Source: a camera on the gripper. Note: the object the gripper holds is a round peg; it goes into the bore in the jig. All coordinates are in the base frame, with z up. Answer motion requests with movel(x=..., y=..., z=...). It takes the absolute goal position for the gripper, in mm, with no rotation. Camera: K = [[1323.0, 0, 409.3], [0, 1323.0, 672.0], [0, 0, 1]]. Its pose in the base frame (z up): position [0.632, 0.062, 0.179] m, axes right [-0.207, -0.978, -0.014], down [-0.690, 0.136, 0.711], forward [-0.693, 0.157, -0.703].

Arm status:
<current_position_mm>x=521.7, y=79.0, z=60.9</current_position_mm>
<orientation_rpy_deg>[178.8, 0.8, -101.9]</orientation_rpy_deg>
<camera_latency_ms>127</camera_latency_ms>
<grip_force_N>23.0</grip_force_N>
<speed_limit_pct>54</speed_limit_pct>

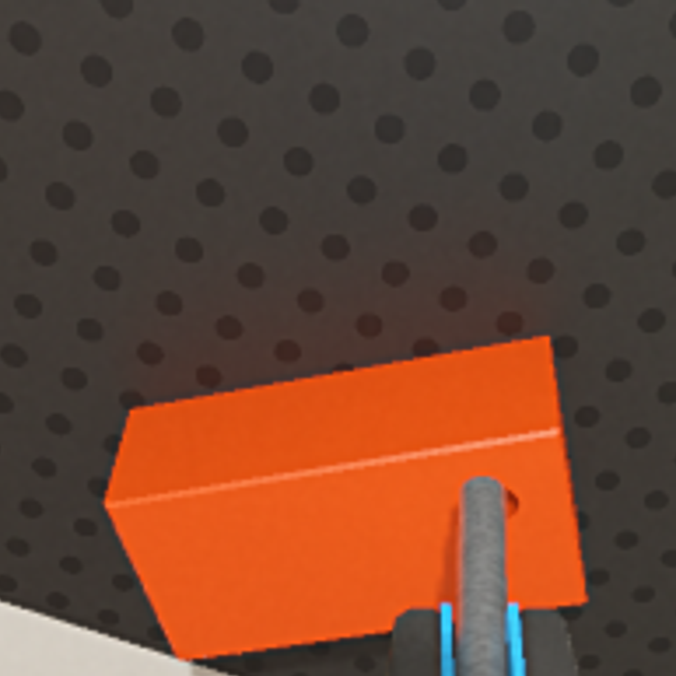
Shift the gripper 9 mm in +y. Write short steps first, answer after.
Now at x=521.7, y=79.0, z=60.9
Move by x=0.0, y=9.0, z=0.0
x: 521.7 + 0.0 = 521.7
y: 79.0 + 9.0 = 88.0
z: 60.9 + 0.0 = 60.9
Final answer: movel(x=521.7, y=88.0, z=60.9)

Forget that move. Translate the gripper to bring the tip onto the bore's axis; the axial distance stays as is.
movel(x=511.5, y=78.5, z=60.9)
